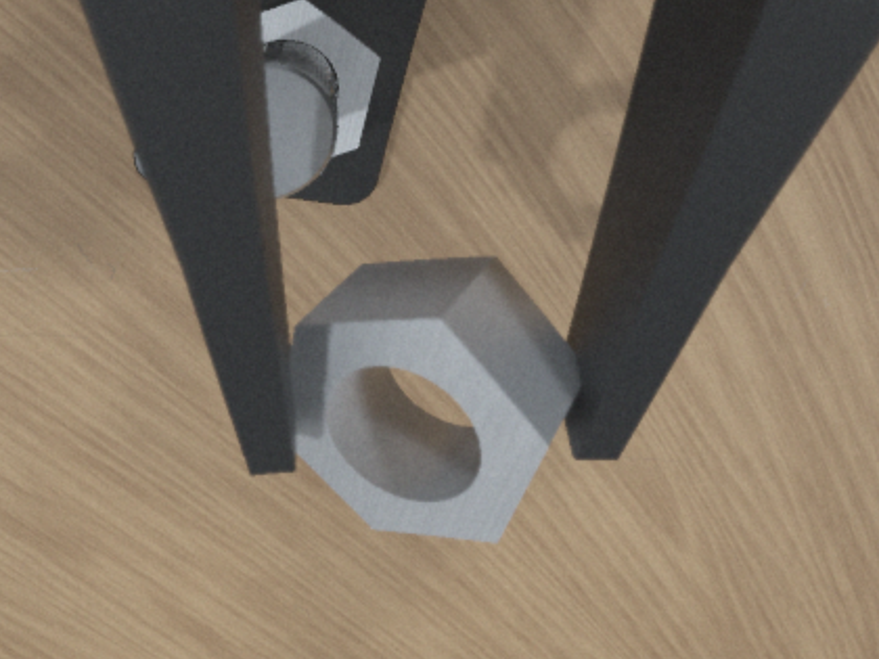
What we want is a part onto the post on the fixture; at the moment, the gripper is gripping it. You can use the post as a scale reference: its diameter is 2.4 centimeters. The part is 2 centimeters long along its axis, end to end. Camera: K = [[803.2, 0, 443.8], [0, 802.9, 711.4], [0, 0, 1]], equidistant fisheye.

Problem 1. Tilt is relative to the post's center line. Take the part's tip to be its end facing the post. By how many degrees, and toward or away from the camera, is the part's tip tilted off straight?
6 degrees, toward the camera.
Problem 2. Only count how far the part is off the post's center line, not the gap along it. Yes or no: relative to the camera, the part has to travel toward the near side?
Yes
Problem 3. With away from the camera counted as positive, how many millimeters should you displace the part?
-39.5 mm
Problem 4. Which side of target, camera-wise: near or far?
Far.
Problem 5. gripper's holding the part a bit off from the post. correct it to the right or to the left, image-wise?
to the left
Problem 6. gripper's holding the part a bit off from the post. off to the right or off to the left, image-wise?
to the right
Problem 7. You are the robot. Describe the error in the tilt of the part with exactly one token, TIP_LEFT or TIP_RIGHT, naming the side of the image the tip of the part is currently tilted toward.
TIP_RIGHT
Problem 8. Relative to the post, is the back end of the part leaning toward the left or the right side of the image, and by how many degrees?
Toward the left side, 30 degrees
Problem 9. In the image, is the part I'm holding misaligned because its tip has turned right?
Yes
